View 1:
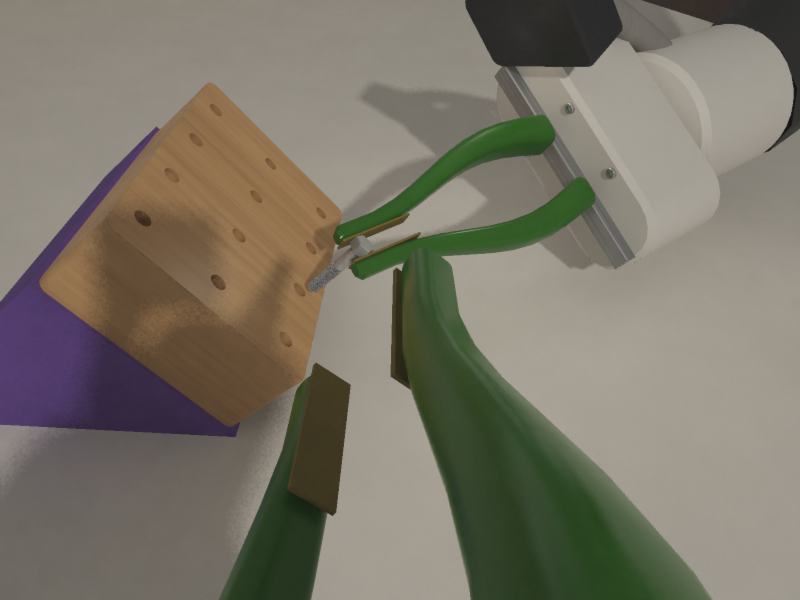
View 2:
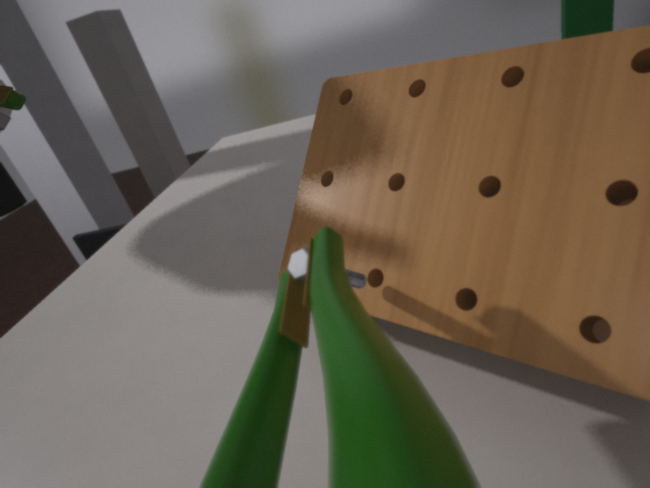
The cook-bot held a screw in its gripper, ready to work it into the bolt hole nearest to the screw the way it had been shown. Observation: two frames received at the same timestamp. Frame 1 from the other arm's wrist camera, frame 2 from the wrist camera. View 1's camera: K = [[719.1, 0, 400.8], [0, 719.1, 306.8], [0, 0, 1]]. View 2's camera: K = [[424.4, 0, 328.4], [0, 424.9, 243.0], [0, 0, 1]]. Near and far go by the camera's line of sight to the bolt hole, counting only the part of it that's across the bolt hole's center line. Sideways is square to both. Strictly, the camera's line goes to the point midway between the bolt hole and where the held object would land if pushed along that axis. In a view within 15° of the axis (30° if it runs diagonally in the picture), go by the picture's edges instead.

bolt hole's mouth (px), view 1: (299, 289)
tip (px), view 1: (312, 288)
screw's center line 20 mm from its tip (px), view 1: (347, 258)
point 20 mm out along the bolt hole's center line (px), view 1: (335, 263)
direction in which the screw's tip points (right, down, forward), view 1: [-0.73, 0.55, 0.41]
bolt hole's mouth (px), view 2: (375, 278)
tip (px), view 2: (360, 281)
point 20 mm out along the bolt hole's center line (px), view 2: (337, 269)
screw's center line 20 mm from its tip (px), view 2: (322, 270)
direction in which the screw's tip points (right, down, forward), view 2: [0.60, 0.22, 0.77]
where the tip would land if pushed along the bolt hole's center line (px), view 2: (370, 283)
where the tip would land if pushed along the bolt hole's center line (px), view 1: (302, 295)

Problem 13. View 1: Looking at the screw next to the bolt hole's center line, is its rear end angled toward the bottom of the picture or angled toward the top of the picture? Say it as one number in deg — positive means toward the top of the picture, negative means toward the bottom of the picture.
4

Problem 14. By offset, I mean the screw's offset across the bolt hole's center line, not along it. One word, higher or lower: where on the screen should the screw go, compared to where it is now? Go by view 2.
higher

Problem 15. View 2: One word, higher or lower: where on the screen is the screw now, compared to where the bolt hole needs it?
lower
